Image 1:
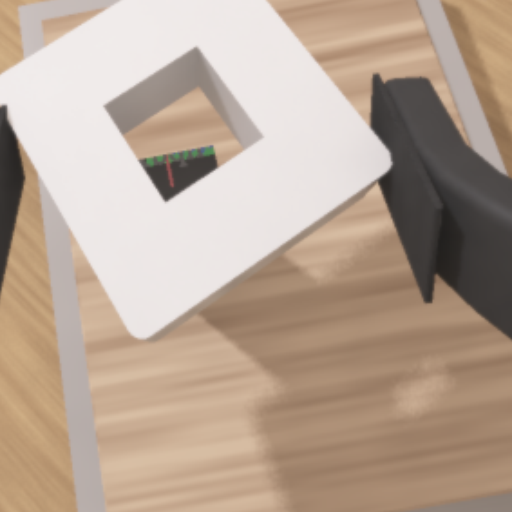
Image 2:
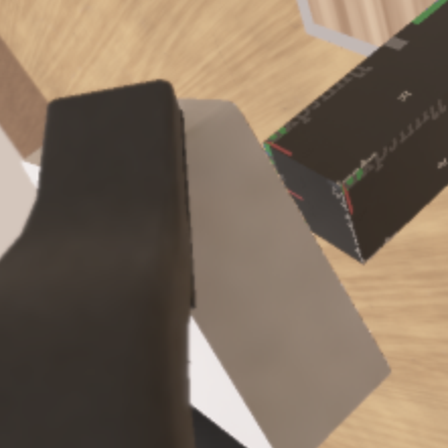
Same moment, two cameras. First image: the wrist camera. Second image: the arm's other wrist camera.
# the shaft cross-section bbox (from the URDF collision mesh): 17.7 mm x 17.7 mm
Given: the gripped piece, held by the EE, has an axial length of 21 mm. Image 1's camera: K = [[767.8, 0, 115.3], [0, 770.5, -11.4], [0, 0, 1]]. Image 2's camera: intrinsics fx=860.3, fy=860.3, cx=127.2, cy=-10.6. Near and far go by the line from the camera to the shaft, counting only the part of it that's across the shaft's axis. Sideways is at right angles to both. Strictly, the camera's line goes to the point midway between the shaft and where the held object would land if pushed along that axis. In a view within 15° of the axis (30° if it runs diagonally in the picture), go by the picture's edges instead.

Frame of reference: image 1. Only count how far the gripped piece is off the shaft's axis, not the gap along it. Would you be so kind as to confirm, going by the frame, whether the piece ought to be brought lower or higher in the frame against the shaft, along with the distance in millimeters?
Lower, 6.0 mm

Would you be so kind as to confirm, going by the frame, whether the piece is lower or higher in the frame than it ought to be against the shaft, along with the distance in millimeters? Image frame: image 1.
Higher, 6.0 mm

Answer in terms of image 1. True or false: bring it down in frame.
True

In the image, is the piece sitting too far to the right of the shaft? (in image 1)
Yes

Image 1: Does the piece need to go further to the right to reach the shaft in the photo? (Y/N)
N

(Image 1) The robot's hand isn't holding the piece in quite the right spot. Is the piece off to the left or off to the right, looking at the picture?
It's off to the right.

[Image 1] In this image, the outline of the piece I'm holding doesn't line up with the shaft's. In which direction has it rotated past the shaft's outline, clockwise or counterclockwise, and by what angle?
Counterclockwise, 22°.

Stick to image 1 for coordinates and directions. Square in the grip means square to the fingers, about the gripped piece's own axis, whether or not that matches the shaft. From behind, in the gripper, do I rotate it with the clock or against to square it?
with
